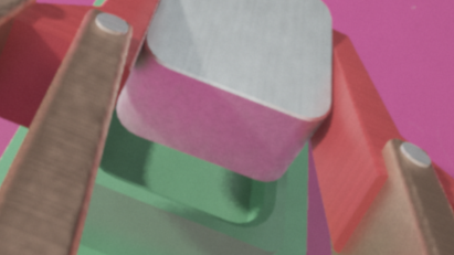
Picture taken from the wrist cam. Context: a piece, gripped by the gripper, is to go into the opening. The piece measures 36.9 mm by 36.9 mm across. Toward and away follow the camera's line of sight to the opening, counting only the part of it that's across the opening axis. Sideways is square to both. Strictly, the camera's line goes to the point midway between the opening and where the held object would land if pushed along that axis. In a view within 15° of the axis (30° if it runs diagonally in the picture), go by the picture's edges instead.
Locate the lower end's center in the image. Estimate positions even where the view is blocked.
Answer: x=214, y=88
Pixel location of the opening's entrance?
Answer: x=195, y=118
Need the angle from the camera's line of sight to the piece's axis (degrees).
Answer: 43
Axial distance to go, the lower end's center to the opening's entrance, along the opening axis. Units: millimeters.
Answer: 11.1 mm
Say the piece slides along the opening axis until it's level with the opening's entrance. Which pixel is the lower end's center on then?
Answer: x=195, y=119
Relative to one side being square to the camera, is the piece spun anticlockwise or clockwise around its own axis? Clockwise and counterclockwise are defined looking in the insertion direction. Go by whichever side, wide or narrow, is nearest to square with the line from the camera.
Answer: Anticlockwise
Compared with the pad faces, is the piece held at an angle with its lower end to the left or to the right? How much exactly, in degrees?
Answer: 3° right
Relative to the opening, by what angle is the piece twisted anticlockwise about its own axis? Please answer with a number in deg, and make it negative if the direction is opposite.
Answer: 0
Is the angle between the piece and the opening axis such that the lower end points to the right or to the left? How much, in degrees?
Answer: 2° right
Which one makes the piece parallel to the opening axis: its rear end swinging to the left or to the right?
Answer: Right
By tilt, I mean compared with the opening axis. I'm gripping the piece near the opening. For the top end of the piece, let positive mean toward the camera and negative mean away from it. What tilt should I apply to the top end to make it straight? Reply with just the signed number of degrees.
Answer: -3
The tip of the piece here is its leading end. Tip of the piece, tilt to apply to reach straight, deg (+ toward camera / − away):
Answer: 3°
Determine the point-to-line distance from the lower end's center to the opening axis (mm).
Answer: 0.1
